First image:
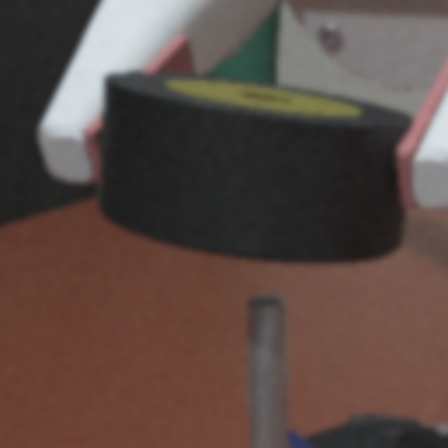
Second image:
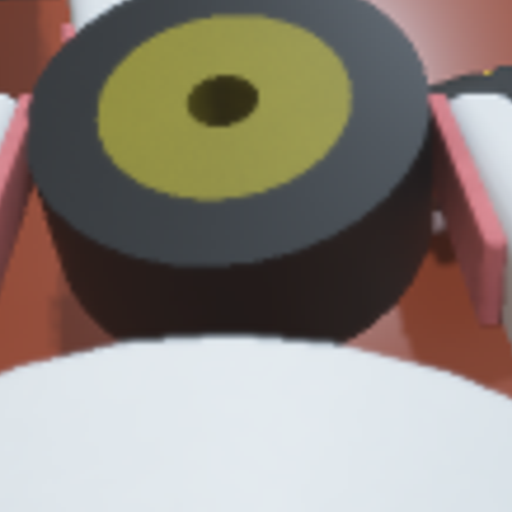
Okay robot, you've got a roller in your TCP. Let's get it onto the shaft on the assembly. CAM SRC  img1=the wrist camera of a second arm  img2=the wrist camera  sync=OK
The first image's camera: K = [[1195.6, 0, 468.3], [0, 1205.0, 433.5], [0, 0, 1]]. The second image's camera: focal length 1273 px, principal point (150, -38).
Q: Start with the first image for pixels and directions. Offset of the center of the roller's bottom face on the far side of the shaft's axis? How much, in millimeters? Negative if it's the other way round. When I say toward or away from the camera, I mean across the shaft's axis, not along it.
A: -12

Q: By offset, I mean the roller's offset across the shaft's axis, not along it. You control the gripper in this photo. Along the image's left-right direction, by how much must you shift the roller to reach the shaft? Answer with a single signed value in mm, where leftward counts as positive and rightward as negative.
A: -2 mm

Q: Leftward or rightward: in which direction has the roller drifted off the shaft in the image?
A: Leftward

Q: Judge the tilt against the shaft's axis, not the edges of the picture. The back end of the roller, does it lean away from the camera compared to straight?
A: No

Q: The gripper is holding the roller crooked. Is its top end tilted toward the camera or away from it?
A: toward

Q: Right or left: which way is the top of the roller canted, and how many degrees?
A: Right, 7 degrees
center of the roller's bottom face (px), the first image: (253, 227)
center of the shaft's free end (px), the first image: (266, 296)
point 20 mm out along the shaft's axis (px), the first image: (264, 167)
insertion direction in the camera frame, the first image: [-0.04, 0.94, 0.33]
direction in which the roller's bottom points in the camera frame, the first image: [-0.15, 0.93, 0.34]
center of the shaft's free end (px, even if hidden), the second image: (268, 366)
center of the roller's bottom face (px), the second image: (242, 211)
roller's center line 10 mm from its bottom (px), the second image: (231, 153)
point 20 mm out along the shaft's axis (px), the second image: (271, 253)
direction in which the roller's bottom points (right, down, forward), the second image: [0.16, 0.77, 0.61]
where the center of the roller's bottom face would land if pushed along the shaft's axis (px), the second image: (242, 282)
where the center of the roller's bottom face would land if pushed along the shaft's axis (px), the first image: (255, 314)

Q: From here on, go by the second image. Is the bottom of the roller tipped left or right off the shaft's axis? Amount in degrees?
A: right, 7 degrees

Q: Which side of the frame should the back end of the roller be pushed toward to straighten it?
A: Right
